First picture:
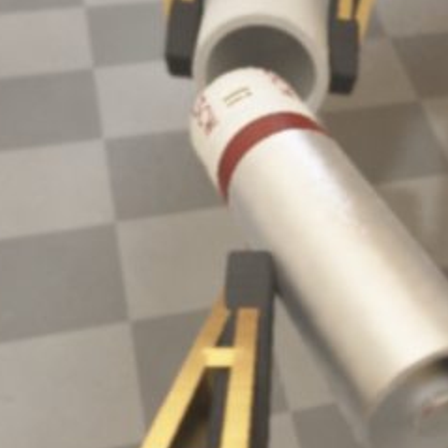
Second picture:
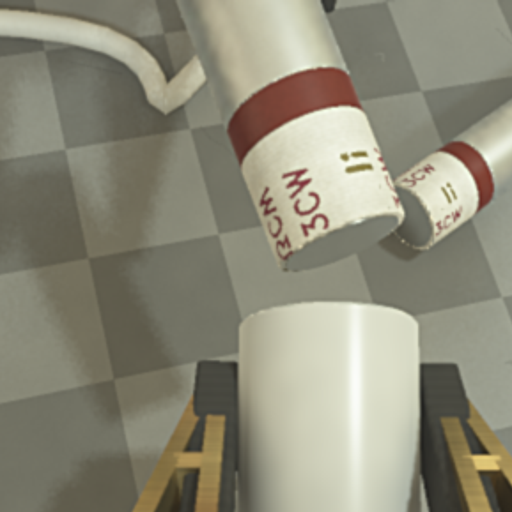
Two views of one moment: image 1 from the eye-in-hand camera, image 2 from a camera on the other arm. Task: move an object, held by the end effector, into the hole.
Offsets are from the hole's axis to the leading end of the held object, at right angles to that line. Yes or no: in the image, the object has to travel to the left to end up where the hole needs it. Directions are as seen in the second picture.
Yes

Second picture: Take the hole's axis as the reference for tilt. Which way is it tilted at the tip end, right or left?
right

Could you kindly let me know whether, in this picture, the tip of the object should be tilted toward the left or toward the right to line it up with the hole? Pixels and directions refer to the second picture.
The tip should be tilted toward the left.

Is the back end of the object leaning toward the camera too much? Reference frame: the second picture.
Yes

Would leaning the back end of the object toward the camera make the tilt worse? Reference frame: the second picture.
Yes

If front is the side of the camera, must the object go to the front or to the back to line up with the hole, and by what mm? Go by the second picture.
To the front, 2 mm.

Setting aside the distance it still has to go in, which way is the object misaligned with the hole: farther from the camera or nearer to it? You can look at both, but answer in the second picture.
Farther

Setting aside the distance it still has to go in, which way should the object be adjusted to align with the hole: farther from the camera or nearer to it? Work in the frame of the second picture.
Nearer
